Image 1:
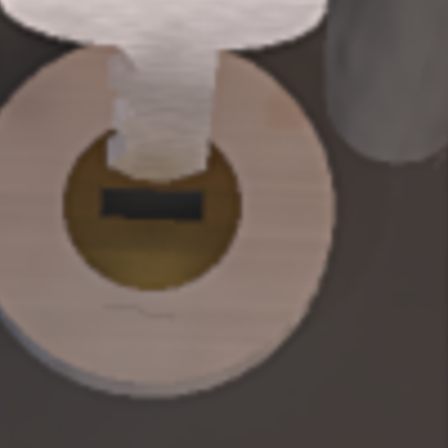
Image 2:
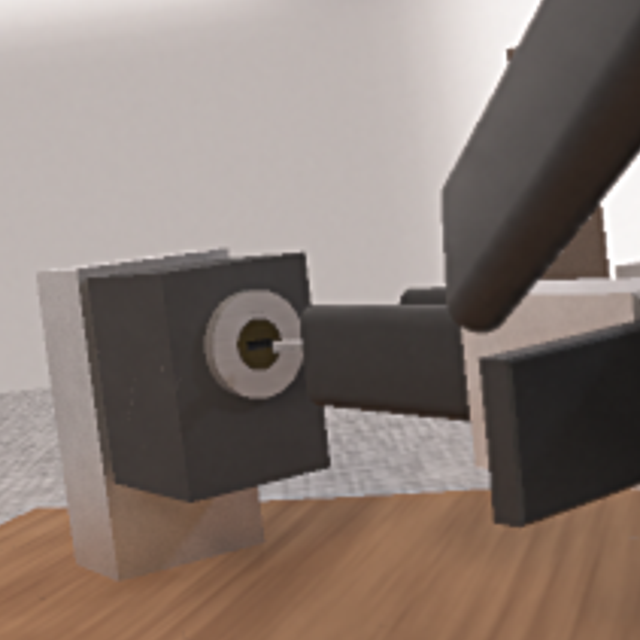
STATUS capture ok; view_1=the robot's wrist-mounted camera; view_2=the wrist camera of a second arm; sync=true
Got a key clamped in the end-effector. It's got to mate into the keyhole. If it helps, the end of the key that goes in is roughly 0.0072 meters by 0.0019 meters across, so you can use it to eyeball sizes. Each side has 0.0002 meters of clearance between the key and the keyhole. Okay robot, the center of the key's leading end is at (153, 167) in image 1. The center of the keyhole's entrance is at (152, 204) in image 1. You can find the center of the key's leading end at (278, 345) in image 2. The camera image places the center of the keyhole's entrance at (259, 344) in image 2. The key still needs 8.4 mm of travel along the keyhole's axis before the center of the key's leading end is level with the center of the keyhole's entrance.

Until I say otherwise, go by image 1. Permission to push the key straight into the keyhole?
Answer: Yes. It's lined up and straight, so slide it straight in.
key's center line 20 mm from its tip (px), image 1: (158, 68)
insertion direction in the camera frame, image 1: [-0.04, 0.37, 0.93]
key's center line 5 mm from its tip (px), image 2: (289, 345)
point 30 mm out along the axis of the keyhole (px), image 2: (329, 346)
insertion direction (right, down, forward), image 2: [-0.48, 0.05, 0.88]
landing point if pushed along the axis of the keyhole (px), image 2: (259, 344)
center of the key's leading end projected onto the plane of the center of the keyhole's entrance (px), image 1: (152, 204)
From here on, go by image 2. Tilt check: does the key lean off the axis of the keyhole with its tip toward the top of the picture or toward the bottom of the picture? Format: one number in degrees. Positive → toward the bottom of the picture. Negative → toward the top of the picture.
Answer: 0
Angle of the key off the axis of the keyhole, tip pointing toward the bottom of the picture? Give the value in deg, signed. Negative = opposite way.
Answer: 0
